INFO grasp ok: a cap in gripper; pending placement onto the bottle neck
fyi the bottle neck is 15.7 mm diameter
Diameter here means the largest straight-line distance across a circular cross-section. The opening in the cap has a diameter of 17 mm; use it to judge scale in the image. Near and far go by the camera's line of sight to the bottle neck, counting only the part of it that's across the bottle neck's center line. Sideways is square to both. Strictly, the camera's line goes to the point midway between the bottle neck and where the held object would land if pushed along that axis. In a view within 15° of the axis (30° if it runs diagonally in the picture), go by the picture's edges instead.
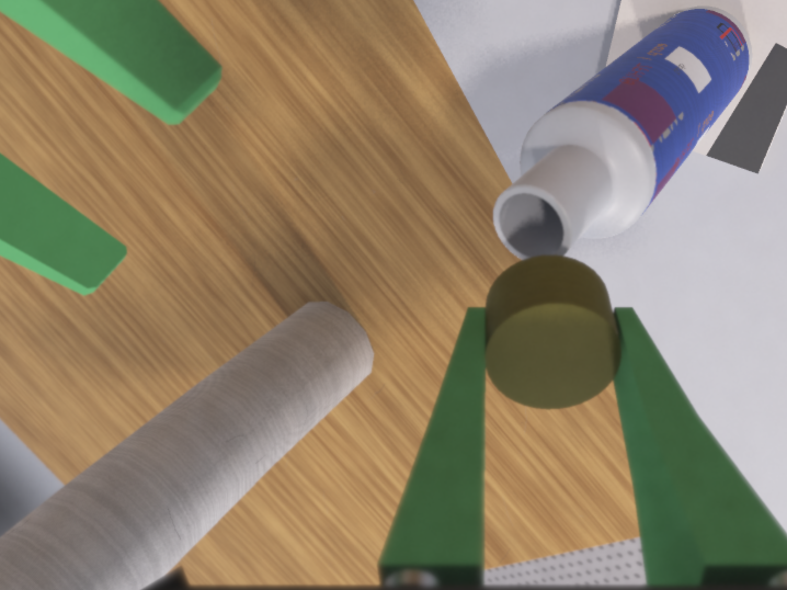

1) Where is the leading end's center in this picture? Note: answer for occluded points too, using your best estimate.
(547, 307)
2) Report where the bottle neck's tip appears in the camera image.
(530, 226)
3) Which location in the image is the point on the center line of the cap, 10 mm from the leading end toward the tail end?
(551, 341)
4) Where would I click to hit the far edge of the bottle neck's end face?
(509, 252)
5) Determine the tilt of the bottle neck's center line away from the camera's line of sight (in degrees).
38 deg
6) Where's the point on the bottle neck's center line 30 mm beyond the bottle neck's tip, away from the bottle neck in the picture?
(441, 315)
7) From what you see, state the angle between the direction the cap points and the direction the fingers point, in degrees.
0 deg
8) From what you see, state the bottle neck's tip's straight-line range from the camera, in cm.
12.9 cm
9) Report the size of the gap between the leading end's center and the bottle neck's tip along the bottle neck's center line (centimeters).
0.70 cm
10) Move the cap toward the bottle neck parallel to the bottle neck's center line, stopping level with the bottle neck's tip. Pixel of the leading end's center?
(563, 287)
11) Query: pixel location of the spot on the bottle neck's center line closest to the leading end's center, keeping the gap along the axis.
(512, 244)
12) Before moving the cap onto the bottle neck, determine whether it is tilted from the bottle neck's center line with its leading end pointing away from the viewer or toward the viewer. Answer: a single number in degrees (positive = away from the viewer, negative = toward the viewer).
17
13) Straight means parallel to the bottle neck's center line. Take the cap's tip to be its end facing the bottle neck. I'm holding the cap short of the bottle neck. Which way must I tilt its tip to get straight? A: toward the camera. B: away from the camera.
A
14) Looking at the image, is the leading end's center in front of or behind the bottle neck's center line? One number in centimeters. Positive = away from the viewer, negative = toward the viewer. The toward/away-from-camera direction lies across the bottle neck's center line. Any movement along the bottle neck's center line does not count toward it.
0.53
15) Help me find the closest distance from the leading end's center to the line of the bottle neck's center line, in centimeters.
1.29 cm
